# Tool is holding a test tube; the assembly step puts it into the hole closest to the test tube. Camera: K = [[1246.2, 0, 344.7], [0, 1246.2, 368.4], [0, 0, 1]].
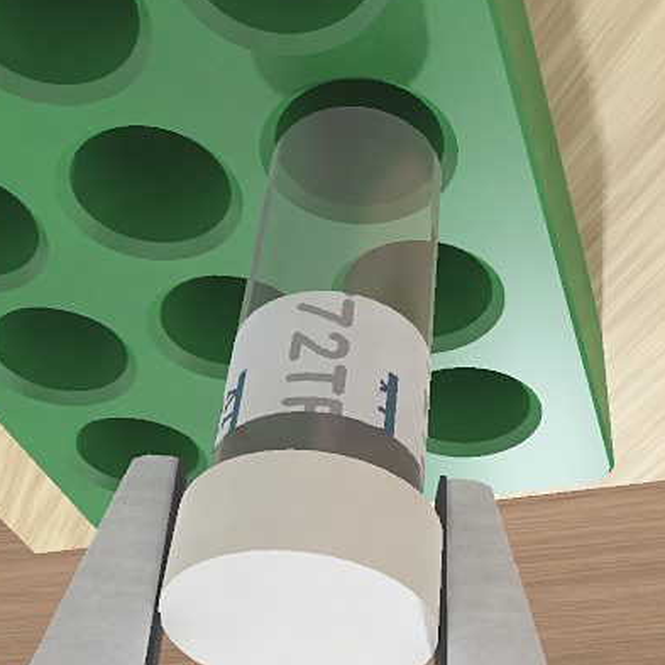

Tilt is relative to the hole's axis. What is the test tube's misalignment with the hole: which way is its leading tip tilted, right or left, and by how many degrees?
Right, 2 degrees
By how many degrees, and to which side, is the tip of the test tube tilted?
2° to the right
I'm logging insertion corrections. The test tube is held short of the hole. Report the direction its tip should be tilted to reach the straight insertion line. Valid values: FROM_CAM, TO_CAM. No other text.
TO_CAM
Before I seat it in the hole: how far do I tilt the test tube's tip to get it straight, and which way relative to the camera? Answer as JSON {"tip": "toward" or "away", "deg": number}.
{"tip": "toward", "deg": 4}
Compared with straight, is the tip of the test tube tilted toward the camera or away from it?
The tip is tilted 4° away from the camera.
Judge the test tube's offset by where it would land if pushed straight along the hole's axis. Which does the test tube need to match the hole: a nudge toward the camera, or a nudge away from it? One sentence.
It needs a nudge away from the camera.
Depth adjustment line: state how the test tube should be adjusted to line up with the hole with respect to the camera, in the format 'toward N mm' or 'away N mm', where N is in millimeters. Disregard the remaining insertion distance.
away 4 mm
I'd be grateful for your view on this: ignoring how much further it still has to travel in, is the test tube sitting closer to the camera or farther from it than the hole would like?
closer
